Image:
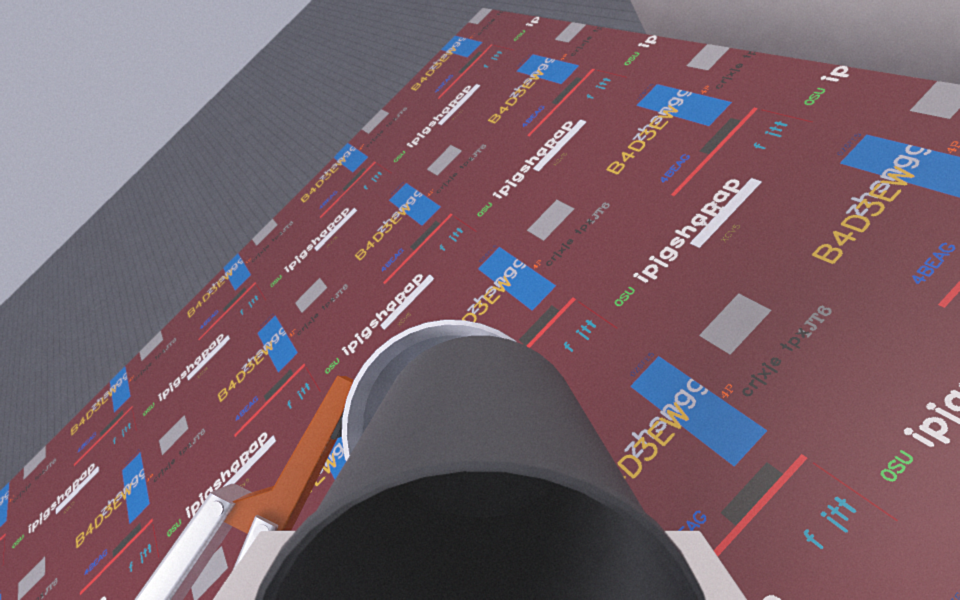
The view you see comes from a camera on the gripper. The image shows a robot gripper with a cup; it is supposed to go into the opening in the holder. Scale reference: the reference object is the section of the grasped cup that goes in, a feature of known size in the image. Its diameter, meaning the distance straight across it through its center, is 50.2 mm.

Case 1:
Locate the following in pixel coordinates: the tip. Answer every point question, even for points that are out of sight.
x=480, y=430

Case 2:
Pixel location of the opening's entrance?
x=451, y=428

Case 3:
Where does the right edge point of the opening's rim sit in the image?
x=555, y=428

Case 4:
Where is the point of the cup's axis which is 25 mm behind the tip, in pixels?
x=480, y=479

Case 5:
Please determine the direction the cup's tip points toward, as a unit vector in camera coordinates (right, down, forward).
[0.00, -0.24, 0.97]

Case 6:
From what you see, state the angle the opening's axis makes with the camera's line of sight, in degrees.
2.3

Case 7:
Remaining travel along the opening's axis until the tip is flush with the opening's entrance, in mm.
Can't tell exactly when looking along the axis: roughly 0 to 17 mm. A look from the side would settle it.

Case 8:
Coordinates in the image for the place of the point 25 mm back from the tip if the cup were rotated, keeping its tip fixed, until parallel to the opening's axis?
x=483, y=435

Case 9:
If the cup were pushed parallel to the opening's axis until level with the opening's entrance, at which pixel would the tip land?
x=478, y=428

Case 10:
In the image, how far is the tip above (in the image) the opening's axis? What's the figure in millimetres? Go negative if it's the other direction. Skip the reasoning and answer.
0

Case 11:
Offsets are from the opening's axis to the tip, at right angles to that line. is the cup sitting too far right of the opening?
yes

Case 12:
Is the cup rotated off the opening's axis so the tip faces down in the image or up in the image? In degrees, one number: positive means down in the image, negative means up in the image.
-22.4

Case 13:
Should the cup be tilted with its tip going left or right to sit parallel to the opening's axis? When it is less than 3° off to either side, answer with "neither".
neither

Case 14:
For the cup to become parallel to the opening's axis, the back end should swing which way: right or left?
Right

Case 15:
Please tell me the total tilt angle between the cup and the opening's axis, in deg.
22.4
